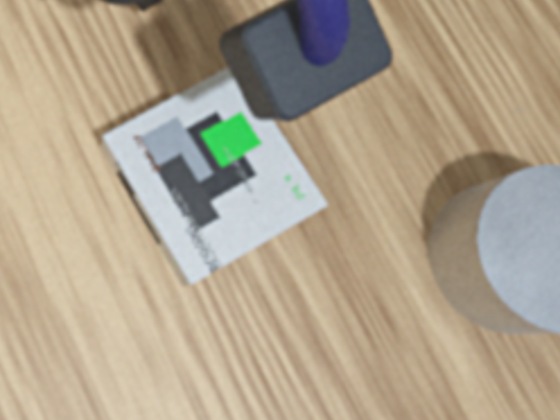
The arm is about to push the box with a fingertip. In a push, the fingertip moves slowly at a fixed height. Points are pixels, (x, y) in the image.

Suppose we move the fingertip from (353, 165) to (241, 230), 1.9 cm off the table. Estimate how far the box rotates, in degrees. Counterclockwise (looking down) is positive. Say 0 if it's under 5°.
-36
